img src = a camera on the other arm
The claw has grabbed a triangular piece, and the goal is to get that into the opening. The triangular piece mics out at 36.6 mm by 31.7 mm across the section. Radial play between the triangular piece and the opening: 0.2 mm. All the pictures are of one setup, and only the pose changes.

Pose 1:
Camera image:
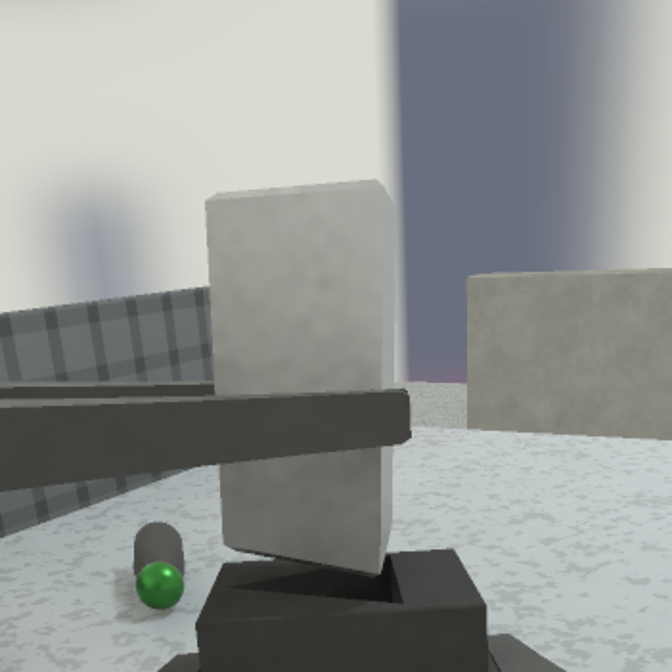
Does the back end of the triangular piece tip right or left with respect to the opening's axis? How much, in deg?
right, 3°
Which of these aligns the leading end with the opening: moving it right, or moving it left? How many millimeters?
right, 1.2 mm
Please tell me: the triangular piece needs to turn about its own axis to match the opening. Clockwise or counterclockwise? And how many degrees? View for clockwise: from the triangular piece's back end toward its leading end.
counterclockwise, 7°
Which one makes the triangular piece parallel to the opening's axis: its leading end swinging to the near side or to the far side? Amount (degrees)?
near side, 2°
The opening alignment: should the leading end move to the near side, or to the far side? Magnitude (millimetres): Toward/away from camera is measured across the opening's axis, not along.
near side, 4.2 mm
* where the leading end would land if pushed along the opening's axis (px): (333, 575)
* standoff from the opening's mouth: 4.4 mm

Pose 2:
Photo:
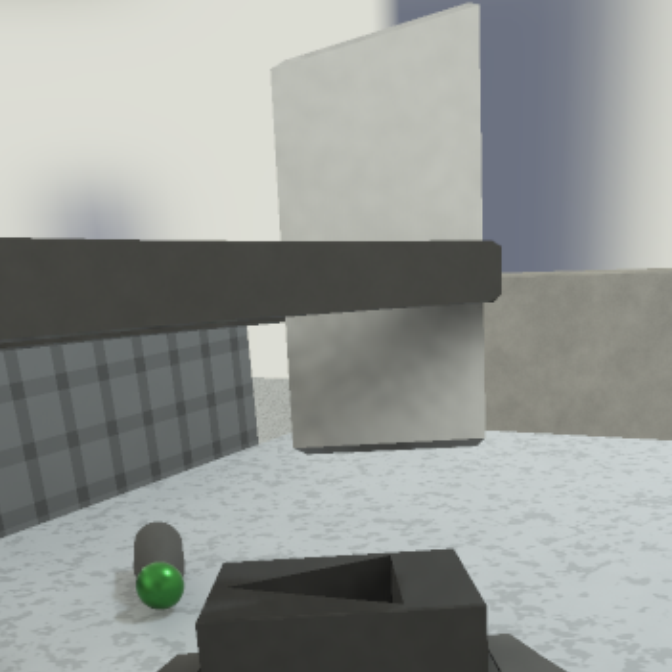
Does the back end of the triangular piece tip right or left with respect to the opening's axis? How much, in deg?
0°
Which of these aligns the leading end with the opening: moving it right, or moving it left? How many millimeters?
left, 14.5 mm
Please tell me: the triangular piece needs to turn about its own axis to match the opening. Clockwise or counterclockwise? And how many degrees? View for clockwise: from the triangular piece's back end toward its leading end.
counterclockwise, 2°
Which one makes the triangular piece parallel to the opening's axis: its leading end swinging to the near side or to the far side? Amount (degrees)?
far side, 7°
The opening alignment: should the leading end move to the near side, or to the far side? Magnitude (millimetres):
far side, 4.2 mm
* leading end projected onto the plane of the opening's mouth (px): (417, 582)
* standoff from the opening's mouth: 24.1 mm

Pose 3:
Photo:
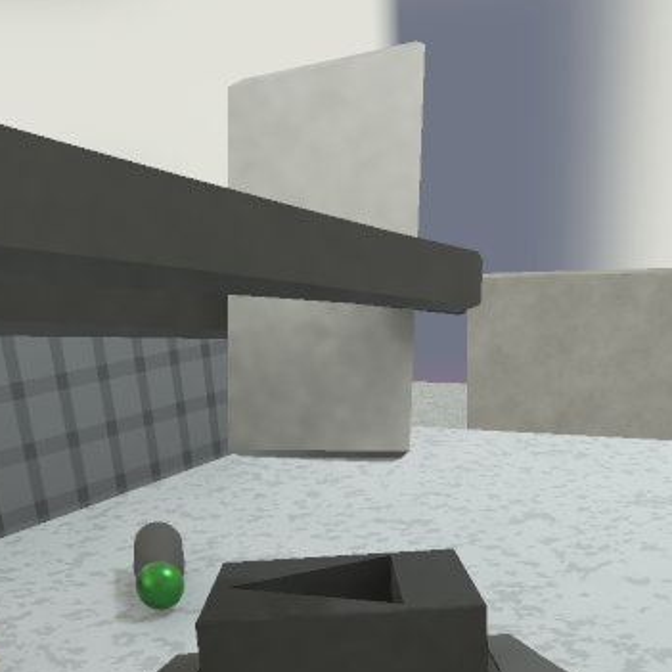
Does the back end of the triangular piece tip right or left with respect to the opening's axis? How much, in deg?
right, 5°
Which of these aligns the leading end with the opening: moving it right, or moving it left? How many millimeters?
left, 2.2 mm
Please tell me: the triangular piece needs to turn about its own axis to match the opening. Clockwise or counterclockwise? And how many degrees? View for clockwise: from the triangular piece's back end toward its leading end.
0°
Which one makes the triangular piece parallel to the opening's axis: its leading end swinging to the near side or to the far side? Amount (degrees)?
far side, 8°
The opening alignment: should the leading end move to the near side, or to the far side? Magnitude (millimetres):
near side, 1.1 mm
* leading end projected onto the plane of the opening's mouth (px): (350, 578)
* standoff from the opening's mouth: 22.4 mm

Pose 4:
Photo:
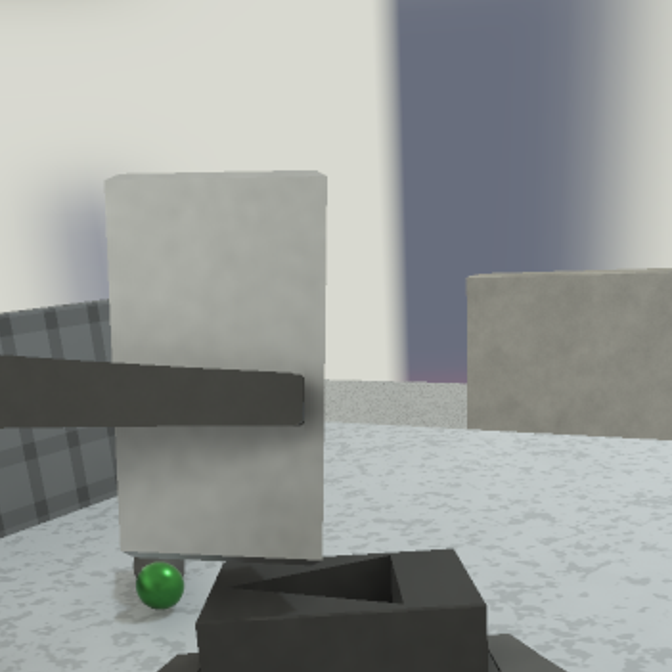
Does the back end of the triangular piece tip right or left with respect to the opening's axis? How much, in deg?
right, 5°
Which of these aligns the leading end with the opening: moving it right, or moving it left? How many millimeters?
right, 18.8 mm
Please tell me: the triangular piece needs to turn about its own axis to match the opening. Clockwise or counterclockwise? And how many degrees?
clockwise, 19°
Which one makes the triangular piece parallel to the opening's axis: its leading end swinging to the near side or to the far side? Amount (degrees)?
far side, 5°
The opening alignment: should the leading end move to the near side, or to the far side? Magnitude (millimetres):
far side, 0.2 mm
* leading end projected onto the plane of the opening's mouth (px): (240, 588)
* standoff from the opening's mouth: 6.5 mm

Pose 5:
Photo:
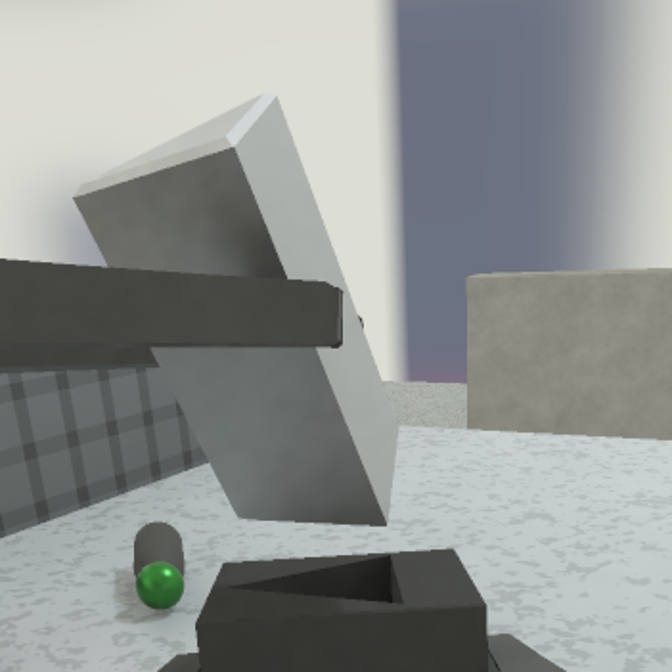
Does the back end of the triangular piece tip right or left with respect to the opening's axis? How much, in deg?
left, 18°
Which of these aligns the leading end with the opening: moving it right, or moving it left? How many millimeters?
left, 1.5 mm
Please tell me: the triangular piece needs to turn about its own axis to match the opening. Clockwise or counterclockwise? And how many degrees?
counterclockwise, 11°
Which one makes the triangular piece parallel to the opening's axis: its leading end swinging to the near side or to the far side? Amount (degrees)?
near side, 18°
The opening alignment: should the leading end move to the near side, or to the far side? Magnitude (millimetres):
near side, 2.2 mm
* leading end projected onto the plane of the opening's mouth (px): (347, 577)
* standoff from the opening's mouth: 16.0 mm

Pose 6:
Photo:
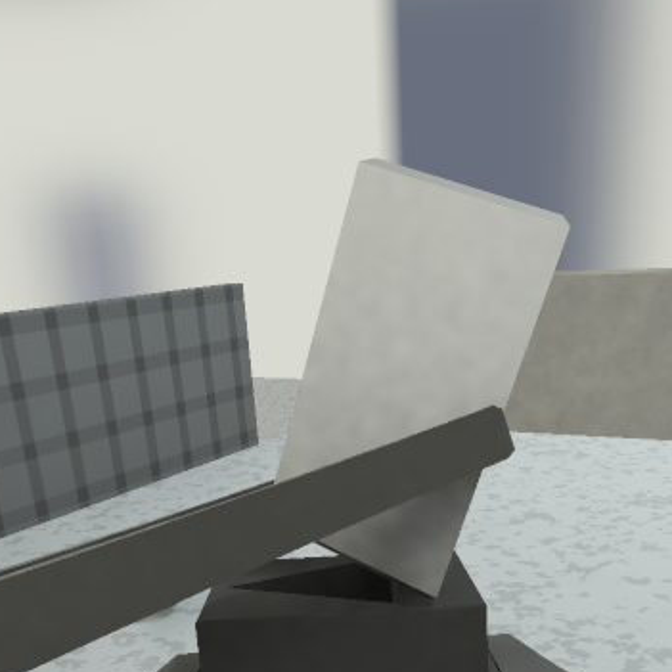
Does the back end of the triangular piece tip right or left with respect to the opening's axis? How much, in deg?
right, 20°
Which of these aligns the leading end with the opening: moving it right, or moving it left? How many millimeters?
left, 6.7 mm
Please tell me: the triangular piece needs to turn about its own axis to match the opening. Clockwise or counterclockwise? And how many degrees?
counterclockwise, 1°
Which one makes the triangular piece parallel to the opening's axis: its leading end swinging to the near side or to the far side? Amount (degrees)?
near side, 7°
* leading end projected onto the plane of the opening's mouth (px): (375, 578)
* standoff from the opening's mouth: 5.1 mm

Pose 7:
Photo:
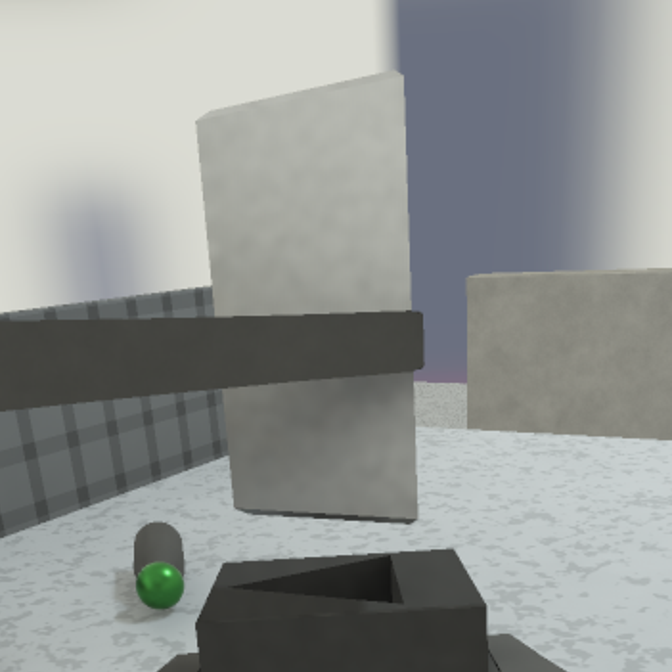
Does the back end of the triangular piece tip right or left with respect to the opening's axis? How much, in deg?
0°
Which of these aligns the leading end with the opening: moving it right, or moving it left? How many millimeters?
left, 3.5 mm
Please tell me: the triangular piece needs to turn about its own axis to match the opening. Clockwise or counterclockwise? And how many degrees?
counterclockwise, 3°
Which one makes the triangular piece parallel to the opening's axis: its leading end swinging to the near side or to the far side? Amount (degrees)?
0°
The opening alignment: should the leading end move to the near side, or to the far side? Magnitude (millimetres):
far side, 8.9 mm
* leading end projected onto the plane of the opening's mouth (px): (359, 591)
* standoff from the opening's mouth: 15.0 mm

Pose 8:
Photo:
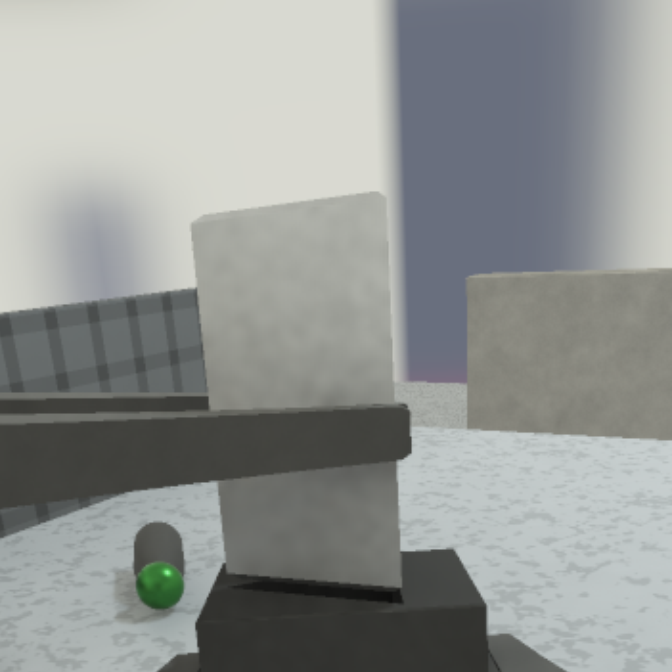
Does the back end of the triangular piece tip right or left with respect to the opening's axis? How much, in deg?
0°
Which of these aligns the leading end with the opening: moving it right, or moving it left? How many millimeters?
0.0 mm
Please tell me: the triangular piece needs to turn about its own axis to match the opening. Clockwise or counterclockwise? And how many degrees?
0°
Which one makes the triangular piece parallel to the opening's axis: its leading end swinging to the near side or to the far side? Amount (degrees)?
0°
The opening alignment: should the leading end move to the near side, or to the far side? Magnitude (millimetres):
0.0 mm
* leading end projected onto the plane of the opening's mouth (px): (339, 580)
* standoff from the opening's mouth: 1.6 mm
